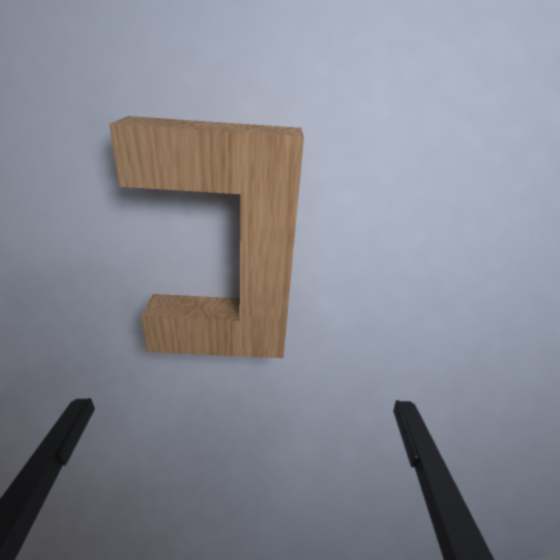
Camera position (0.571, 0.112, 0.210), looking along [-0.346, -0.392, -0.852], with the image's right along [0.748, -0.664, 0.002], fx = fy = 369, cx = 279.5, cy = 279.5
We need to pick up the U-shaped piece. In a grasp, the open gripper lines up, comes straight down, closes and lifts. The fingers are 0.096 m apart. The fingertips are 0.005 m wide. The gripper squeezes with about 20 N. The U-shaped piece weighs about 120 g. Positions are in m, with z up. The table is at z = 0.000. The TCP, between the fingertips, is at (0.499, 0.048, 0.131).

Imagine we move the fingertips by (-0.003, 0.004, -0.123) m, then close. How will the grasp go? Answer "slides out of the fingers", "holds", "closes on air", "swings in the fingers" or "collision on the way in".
holds
